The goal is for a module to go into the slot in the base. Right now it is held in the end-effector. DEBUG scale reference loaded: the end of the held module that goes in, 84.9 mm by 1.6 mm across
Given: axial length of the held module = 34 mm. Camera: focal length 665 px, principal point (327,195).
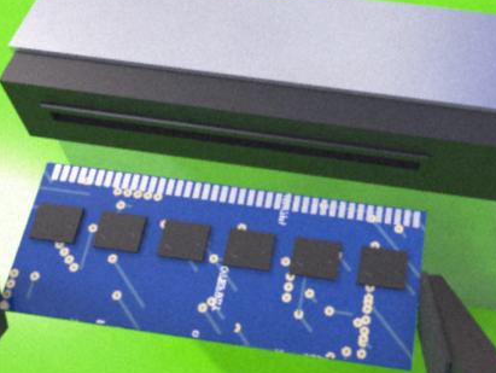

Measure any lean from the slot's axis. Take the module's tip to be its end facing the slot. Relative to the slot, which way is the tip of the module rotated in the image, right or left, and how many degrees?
Left, 4 degrees
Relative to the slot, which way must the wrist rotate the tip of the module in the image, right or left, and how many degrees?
Right, 4 degrees
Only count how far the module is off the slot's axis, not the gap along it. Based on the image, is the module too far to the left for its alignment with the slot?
No
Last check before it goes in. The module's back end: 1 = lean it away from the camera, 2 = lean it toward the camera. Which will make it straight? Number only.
2
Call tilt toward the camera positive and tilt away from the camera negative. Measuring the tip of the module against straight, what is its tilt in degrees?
+10°
